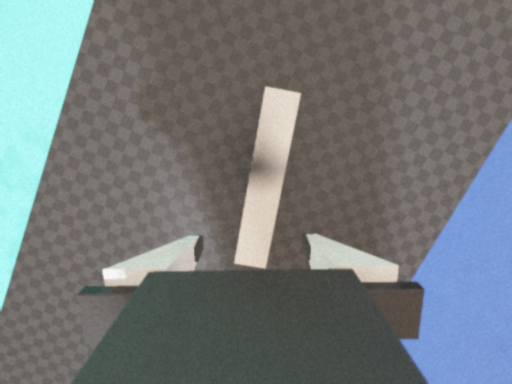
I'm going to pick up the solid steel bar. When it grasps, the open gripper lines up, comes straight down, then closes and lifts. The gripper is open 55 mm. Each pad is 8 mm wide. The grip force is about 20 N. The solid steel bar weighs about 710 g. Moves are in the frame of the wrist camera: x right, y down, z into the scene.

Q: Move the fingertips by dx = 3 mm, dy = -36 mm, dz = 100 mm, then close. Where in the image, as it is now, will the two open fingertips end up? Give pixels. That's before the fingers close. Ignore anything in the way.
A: [226, 183] and [288, 182]

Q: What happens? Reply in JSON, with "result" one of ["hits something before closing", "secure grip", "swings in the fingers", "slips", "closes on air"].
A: {"result": "secure grip"}

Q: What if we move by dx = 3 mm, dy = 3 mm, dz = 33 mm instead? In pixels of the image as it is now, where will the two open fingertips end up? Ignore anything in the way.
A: [216, 238] and [298, 237]

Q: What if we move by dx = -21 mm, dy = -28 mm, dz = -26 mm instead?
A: [149, 191] and [265, 189]
